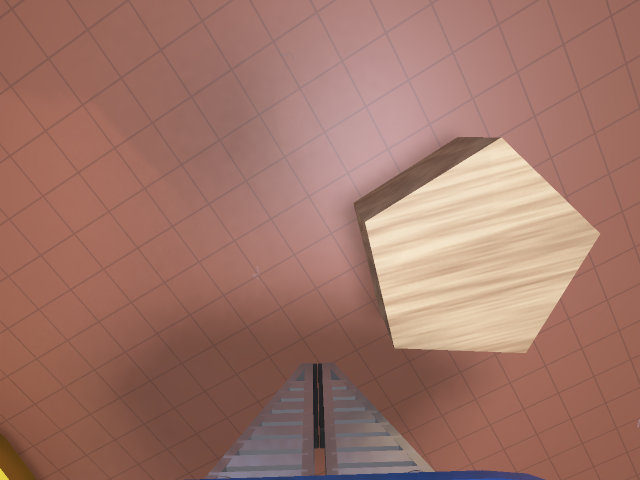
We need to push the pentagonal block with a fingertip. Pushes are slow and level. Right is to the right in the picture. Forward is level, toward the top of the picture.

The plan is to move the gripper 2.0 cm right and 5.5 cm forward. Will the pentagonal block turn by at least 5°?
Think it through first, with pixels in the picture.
The push goes from (317, 372) to (387, 204).
In the picture, it goes mostly up.
The center of mass is at (457, 249).
The push's line passes left of the center of mass.
Pushing up, left of the center of mass, turns it clockwise.
Answer: Yes

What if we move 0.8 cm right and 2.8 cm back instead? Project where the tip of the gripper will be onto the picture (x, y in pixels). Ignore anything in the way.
(339, 439)

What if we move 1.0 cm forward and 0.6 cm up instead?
(317, 356)

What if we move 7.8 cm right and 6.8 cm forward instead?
(598, 160)

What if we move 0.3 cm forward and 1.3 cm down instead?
(317, 341)
